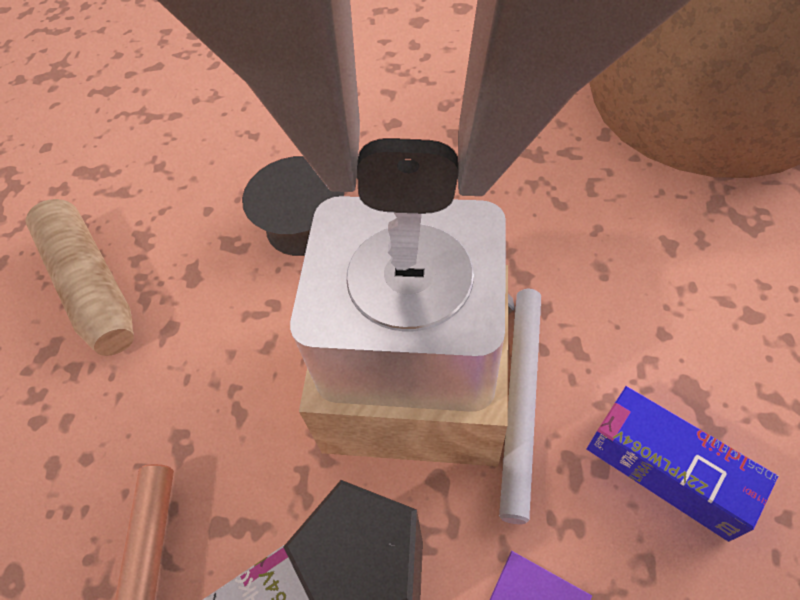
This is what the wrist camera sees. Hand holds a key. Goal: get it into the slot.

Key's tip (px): [401, 265]
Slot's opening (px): [409, 272]
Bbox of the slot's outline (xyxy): [394, 267, 424, 277]
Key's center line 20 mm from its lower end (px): [404, 218]
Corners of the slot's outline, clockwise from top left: [395, 267], [424, 268], [424, 277], [394, 276]
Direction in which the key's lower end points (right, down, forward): [-0.03, 0.44, 0.90]
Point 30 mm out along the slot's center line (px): [401, 189]
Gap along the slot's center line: 6 mm
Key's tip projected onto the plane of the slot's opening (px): [402, 279]
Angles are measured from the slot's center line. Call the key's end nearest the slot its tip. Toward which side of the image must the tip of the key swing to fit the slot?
Right
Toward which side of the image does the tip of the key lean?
Left
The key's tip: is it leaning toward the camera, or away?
away
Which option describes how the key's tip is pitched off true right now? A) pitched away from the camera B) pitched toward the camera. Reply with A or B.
A
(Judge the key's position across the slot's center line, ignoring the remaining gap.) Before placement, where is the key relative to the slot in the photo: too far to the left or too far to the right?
It's too far to the left.
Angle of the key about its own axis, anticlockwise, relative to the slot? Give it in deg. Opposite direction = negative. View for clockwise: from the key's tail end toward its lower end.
4
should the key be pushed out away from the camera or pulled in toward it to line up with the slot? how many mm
pushed out away from the camera, 2 mm
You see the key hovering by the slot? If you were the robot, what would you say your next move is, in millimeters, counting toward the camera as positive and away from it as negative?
-2 mm
